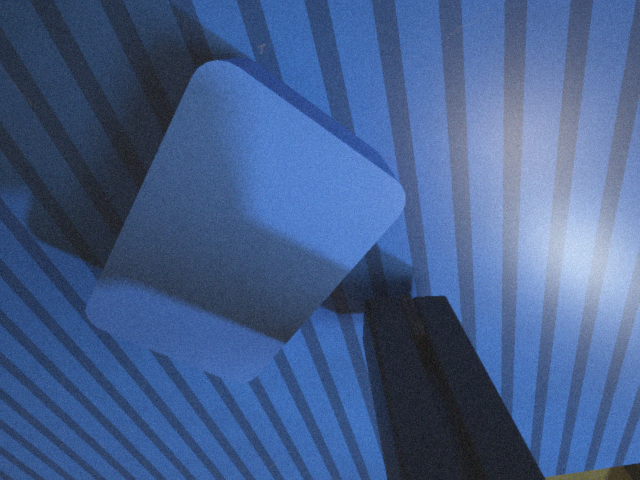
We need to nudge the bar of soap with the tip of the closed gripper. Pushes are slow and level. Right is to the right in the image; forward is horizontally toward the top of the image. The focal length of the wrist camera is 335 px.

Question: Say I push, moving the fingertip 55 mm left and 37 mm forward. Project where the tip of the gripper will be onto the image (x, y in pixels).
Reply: (231, 226)

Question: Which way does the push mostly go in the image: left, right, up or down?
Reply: left

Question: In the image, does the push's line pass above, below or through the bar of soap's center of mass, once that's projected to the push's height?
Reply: Through it

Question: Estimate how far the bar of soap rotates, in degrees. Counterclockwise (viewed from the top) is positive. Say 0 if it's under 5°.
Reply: 0

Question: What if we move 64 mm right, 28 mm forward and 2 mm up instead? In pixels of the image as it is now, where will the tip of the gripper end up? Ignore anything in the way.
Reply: (620, 250)
